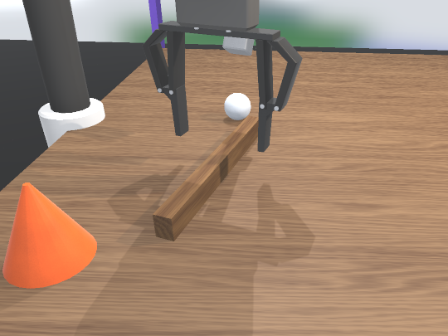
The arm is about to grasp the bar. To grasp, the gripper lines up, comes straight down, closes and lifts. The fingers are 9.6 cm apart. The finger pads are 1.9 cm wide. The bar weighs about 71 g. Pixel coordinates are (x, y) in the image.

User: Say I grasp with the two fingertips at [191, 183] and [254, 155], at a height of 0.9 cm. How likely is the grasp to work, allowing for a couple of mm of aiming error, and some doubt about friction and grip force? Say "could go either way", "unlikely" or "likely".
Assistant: unlikely
